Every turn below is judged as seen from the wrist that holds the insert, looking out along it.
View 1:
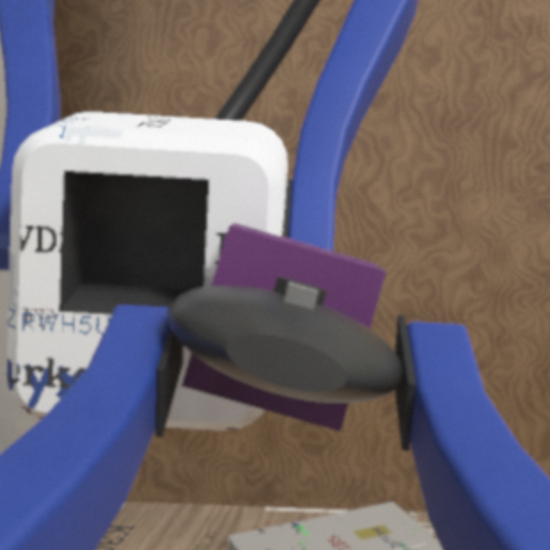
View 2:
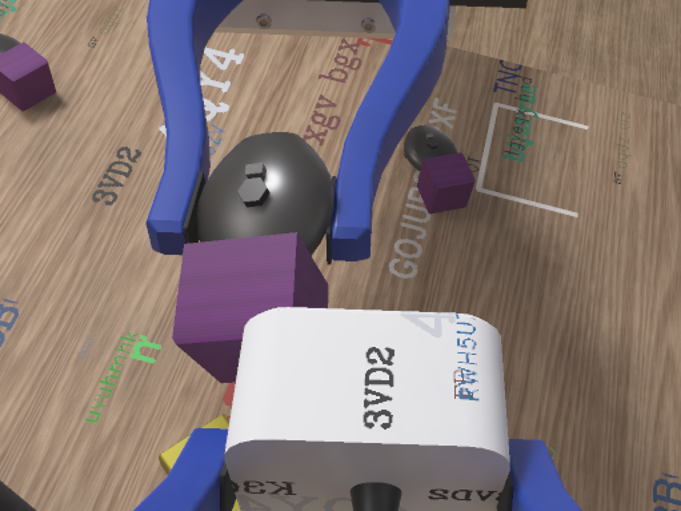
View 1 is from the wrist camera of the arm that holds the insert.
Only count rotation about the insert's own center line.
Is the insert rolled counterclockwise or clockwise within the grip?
Clockwise
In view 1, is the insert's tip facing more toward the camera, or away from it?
Away
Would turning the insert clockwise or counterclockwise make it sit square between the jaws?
Counterclockwise
